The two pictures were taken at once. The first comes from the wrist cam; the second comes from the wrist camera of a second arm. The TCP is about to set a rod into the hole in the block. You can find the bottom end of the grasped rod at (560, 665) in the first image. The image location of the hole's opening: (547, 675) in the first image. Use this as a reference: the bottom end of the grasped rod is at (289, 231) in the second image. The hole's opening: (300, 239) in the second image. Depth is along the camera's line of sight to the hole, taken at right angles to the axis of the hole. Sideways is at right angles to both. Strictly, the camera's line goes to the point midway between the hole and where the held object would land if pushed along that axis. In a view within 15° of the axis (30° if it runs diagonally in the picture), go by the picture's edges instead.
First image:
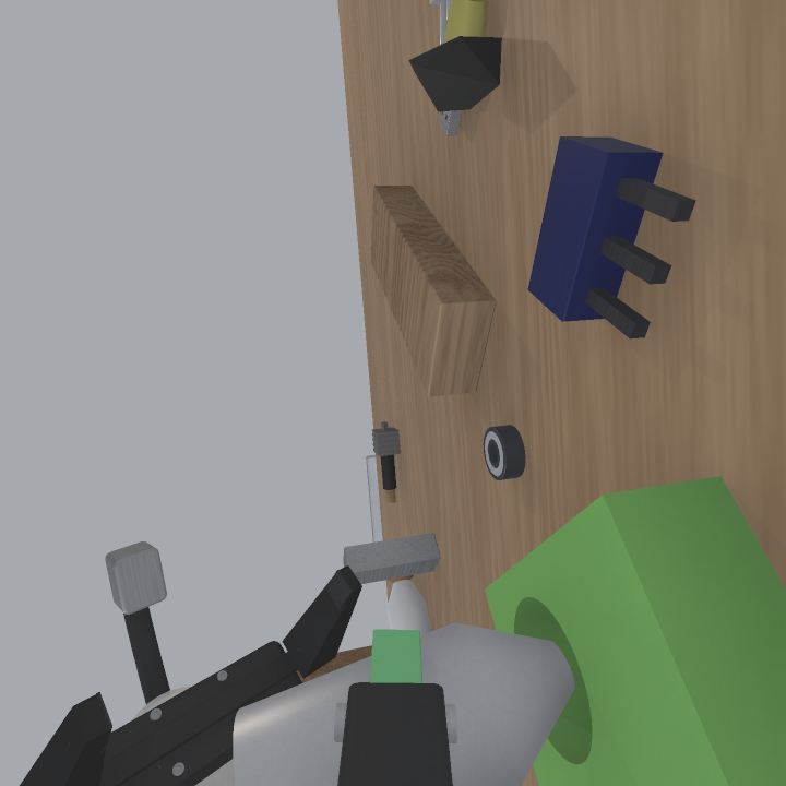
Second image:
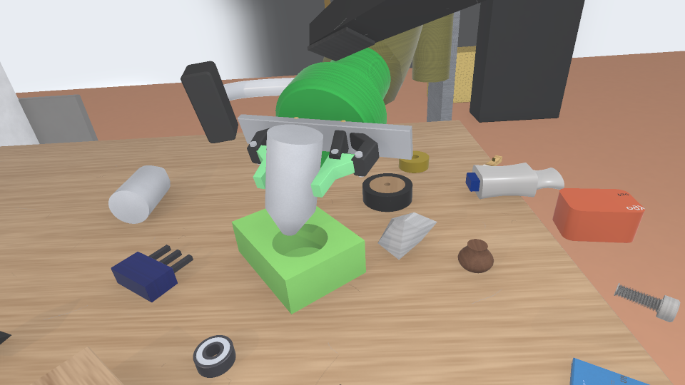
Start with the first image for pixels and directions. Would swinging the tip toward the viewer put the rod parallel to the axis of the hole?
no

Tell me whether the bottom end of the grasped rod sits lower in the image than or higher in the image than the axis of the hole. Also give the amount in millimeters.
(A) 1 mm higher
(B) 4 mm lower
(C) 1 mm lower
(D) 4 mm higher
A

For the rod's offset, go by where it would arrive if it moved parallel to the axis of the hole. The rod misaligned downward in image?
No

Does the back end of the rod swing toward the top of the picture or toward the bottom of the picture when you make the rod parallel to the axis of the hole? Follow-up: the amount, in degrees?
8.8 degrees up

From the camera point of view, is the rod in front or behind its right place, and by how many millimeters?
In front, 11 mm

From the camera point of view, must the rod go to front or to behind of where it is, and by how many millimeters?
To behind, 11 mm
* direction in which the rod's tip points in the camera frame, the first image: [0.94, -0.28, 0.20]
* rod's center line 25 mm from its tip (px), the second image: (291, 197)
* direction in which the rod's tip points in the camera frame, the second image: [-0.12, 0.87, 0.48]
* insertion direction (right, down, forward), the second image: [0.06, 0.87, 0.49]
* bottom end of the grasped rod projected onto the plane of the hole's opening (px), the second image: (289, 232)
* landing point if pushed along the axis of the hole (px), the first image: (565, 664)
